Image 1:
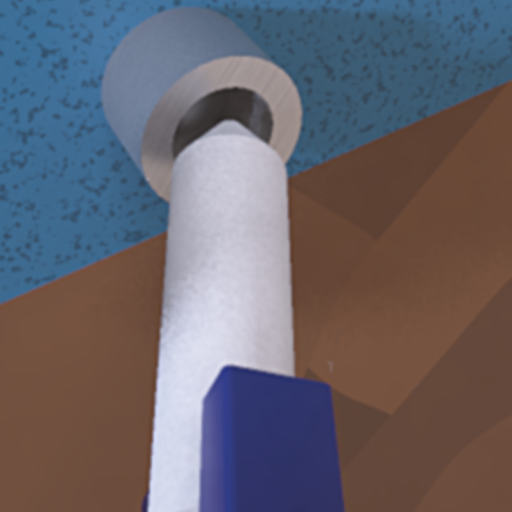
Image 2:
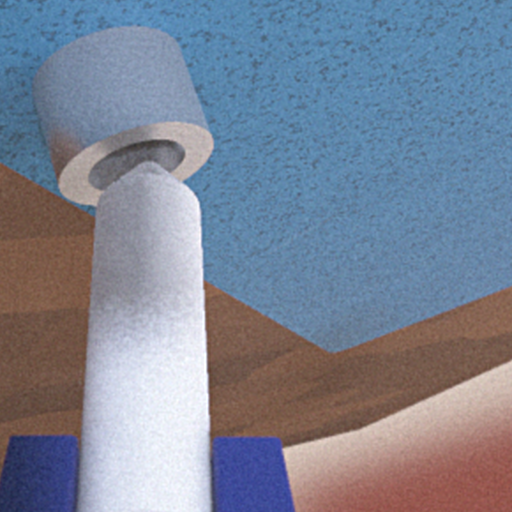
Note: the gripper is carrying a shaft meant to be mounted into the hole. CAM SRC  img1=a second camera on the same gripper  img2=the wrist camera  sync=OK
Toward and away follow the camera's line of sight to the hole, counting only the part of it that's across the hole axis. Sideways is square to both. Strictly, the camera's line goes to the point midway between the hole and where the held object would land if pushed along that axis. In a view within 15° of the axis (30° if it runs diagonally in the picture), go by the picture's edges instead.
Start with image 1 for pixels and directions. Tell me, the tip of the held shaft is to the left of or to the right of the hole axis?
right

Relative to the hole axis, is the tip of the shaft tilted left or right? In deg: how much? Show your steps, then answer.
Tip at [229, 130]
30 mm back along its center line: [227, 276]
If it were straight, that would be at [319, 235]
The difference has a component of 97.3 px left
At about 7.22 px/mm, that's 97.3 / 7.22 = 13.5 mm
Its rear end leans asin(13.5 / 30) = 27° that way, so its tip points right
Answer: right, 27 deg
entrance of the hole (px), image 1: [223, 136]
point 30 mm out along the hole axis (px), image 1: [311, 242]
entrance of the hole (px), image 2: [137, 166]
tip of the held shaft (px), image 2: [148, 169]
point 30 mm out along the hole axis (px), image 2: [188, 324]
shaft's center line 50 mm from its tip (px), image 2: [145, 415]
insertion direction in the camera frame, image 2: [-0.29, -0.90, 0.33]
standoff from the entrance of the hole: 1.1 mm
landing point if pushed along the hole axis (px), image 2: [146, 164]
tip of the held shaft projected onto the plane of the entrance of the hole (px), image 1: [227, 126]
